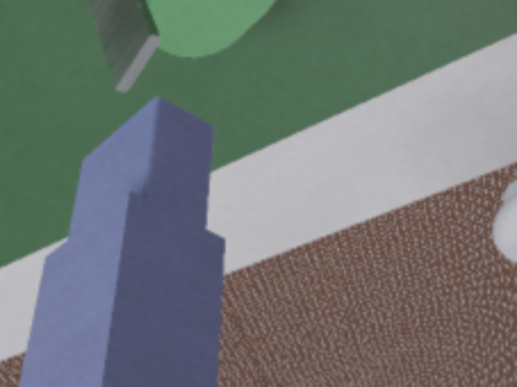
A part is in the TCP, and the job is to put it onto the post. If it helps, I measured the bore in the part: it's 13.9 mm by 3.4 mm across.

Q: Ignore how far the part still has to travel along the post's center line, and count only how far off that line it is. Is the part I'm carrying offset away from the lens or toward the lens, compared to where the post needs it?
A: It's offset away from the lens.
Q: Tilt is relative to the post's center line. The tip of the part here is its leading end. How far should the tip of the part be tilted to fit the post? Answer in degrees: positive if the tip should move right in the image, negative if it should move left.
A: -20°
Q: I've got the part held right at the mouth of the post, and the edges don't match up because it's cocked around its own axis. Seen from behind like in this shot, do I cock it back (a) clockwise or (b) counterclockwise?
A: b
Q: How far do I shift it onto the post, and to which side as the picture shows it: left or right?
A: 2.9 mm to the right
